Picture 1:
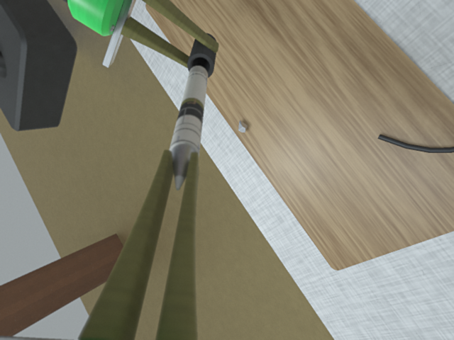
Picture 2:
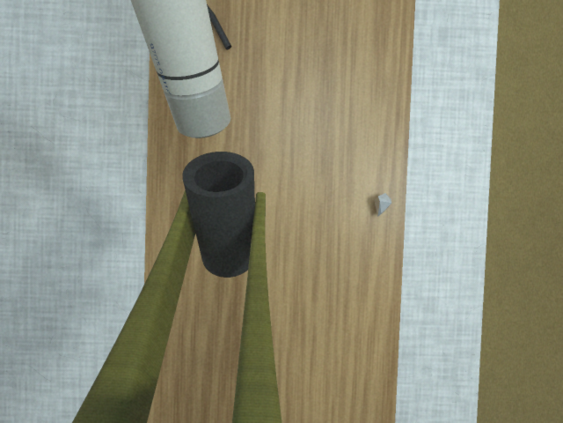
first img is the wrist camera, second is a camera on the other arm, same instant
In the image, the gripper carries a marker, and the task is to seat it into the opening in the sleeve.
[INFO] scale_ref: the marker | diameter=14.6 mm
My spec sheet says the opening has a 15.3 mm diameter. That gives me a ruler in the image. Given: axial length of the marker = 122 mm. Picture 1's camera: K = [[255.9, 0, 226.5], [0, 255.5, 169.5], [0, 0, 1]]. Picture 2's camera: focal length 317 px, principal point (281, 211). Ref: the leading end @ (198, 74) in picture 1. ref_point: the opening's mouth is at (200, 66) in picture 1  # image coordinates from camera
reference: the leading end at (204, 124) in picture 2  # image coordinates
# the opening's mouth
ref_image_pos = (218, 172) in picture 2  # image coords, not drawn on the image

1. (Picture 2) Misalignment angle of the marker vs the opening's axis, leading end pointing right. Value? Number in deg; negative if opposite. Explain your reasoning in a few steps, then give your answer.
Leading end at (204, 124)
20 mm back along its center line: (182, 46)
If it were straight, that would be at (192, 45)
The difference has a component of 10.5 px left
At about 4.57 px/mm, that's 10.5 / 4.57 = 2.3 mm
Its rear end leans asin(2.3 / 20) = 7° that way, so its leading end points right
Final answer: +7

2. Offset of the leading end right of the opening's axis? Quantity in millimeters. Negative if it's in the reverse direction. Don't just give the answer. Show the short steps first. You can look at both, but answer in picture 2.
Leading end at (204, 124), opening at (218, 172)
Gap along the axis ≈ 17.3 mm
Pushed straight in, it lands at (212, 174)
Its miss has a component of 6.7 px left
Scale that way ≈ 3.27 px/mm
Offset = 6.7 / 3.27 = 2.0 mm
Final answer: -2.0
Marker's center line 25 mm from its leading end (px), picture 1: (195, 88)
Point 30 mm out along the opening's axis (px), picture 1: (196, 85)
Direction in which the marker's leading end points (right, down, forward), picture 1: [-0.01, -0.67, 0.74]
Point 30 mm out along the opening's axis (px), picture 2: (206, 76)
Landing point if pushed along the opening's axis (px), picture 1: (200, 64)
